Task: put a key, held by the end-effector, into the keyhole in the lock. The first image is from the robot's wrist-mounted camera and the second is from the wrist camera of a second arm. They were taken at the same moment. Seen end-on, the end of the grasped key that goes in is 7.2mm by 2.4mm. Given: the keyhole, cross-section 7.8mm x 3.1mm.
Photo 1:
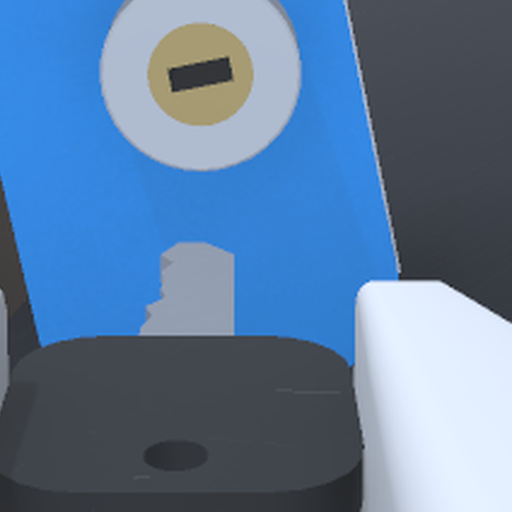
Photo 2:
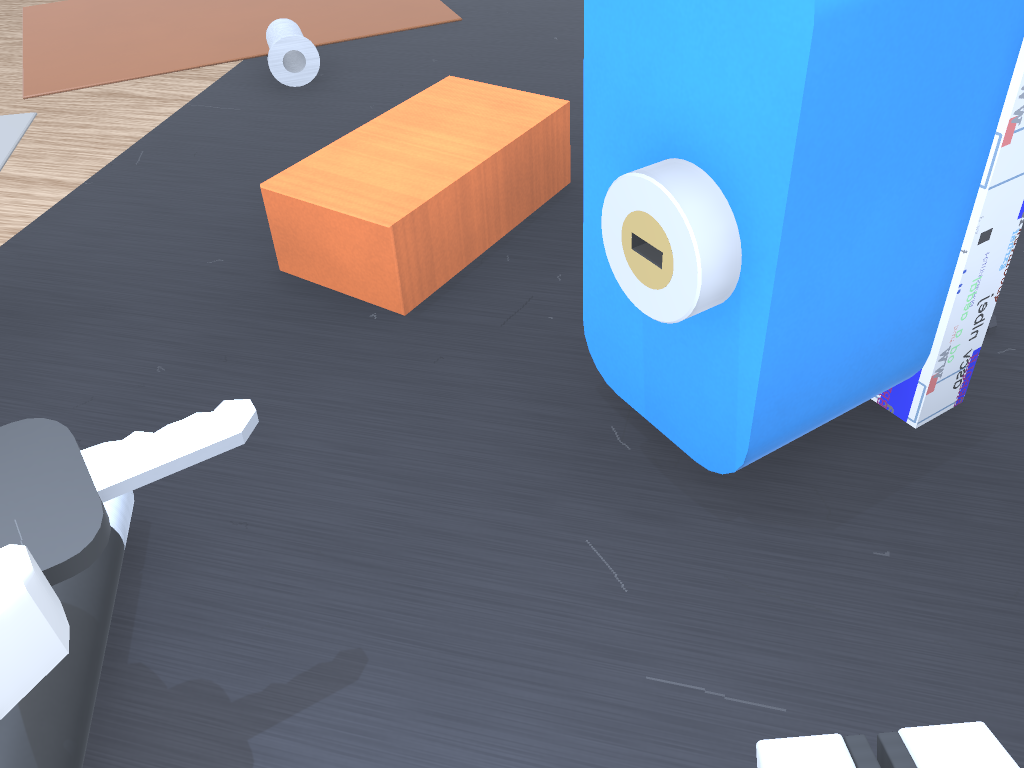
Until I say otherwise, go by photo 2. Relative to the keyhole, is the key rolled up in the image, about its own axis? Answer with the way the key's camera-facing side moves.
no

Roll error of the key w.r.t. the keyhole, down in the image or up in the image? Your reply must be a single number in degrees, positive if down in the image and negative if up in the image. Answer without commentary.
11.6
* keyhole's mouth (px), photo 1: (200, 74)
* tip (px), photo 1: (192, 256)
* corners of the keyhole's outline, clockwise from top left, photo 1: (167, 68), (228, 56), (233, 80), (172, 92)
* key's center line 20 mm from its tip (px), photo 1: (185, 351)
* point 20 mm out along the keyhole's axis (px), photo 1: (196, 116)
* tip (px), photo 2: (254, 410)
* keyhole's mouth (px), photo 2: (646, 250)
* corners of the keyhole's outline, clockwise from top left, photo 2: (631, 232), (663, 252), (662, 269), (631, 248)
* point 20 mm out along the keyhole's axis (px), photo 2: (542, 291)
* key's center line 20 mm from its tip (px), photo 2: (100, 472)
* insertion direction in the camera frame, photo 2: [0.84, -0.37, 0.39]
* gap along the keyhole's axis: 66.2 mm
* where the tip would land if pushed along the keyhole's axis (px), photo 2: (650, 253)
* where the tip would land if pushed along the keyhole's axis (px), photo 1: (207, 73)
